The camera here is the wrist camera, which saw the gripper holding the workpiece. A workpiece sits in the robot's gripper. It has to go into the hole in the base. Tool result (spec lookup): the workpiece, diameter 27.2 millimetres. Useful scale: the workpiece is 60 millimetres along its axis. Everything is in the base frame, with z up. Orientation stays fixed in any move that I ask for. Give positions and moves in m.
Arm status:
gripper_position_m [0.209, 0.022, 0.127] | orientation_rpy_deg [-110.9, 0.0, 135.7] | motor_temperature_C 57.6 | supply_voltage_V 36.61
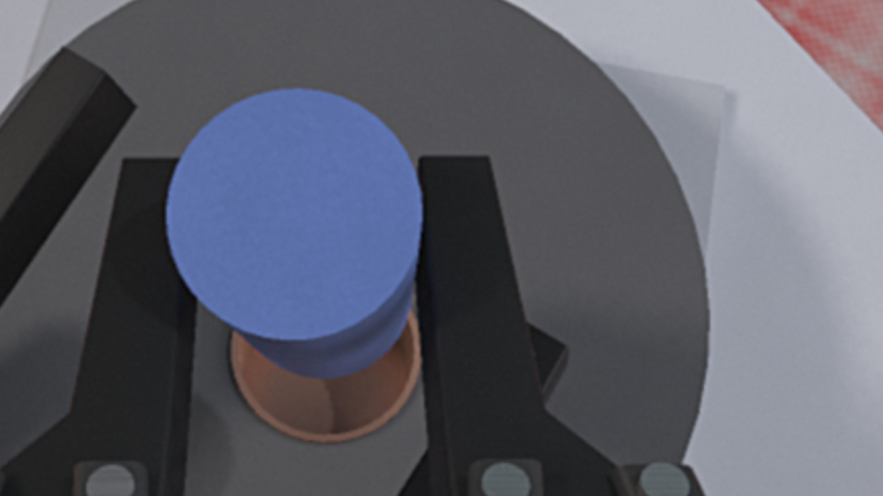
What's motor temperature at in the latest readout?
57.6 C
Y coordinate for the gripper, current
0.022 m
